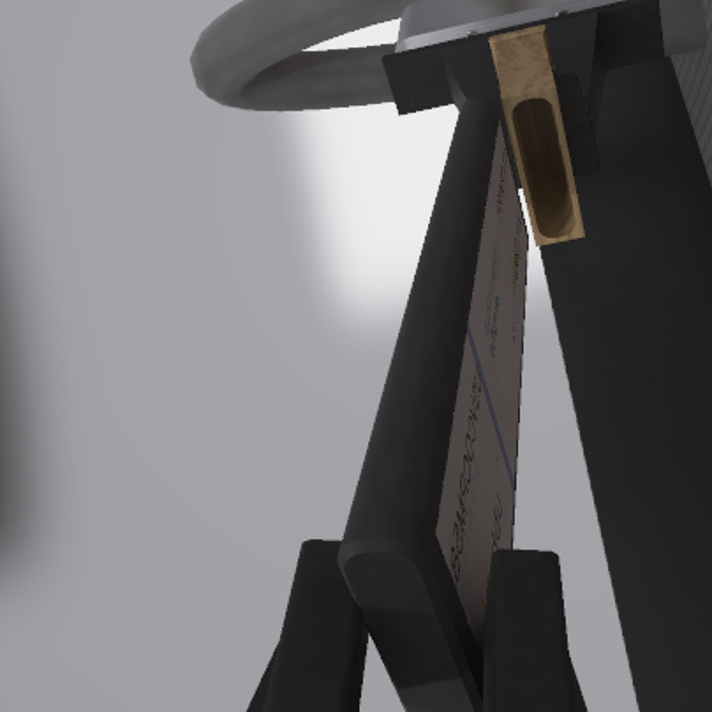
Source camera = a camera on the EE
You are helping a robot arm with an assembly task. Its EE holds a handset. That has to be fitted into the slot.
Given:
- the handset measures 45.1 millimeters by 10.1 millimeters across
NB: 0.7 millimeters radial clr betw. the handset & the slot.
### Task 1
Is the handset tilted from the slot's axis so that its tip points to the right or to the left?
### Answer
Right
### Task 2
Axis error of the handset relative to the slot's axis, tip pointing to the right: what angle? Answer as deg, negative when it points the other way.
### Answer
6
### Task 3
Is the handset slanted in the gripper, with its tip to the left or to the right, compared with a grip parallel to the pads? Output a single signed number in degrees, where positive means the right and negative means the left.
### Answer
5
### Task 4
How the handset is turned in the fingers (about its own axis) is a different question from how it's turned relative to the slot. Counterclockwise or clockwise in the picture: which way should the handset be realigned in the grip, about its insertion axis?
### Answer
clockwise
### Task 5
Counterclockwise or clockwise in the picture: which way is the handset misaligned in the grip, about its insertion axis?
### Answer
counterclockwise
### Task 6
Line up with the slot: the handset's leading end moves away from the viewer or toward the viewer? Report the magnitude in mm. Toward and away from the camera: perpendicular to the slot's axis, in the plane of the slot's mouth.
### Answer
10.3 mm away
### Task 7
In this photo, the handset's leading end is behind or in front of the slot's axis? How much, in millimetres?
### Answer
10.3 mm in front
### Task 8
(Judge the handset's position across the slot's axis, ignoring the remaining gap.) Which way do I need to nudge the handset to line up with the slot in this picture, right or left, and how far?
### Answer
Right, 13.4 mm
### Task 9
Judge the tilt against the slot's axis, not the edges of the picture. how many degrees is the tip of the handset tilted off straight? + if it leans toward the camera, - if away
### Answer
-4°
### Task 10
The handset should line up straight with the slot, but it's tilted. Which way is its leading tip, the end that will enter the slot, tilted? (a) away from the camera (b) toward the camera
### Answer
a
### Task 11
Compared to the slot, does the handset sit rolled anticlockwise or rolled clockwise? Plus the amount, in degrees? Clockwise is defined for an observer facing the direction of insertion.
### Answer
0 deg
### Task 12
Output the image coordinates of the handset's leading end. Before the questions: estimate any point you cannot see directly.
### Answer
(495, 176)
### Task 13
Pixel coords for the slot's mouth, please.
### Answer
(545, 171)
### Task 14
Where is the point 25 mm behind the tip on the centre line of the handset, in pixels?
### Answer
(488, 225)
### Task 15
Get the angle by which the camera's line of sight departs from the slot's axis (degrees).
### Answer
31
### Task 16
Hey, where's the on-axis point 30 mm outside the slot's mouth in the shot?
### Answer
(556, 232)
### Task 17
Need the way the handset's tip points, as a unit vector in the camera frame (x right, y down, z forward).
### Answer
[0.09, -0.47, 0.88]
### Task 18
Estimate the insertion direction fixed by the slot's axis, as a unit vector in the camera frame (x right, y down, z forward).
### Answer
[-0.02, -0.52, 0.86]
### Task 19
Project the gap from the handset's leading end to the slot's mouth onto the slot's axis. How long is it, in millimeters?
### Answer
16.1 mm
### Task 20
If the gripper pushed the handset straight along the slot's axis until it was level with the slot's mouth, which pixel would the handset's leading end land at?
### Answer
(493, 146)
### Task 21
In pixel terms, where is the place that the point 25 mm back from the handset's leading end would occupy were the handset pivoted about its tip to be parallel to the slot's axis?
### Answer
(500, 230)
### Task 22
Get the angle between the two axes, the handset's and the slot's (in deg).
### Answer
7
